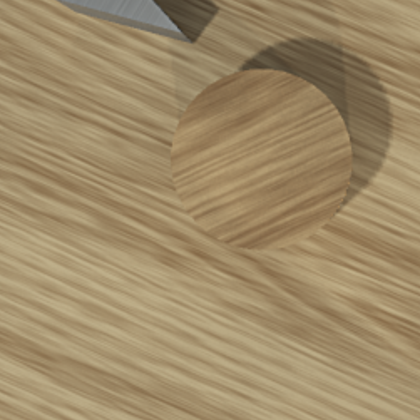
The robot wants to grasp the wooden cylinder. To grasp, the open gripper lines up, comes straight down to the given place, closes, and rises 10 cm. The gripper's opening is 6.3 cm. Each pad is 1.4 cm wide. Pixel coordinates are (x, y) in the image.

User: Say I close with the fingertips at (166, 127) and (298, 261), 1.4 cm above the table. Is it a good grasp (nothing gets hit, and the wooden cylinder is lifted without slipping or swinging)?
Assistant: Yes
